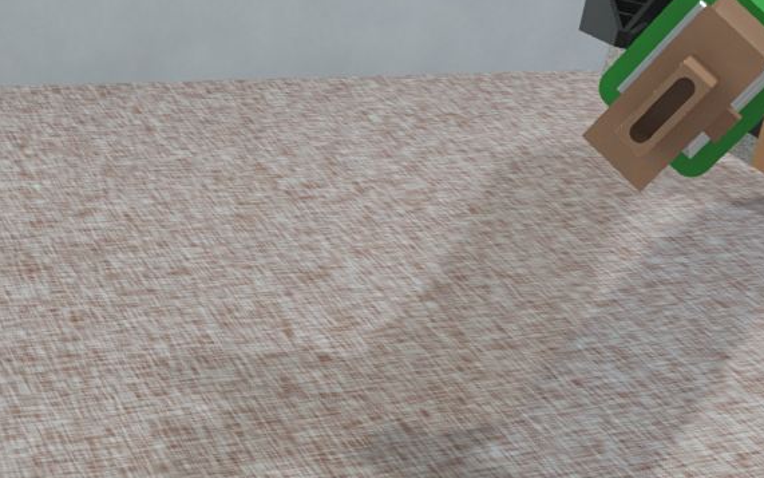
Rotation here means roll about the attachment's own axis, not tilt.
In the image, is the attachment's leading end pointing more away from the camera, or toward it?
Toward
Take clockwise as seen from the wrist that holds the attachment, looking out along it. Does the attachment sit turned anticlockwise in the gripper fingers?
Yes
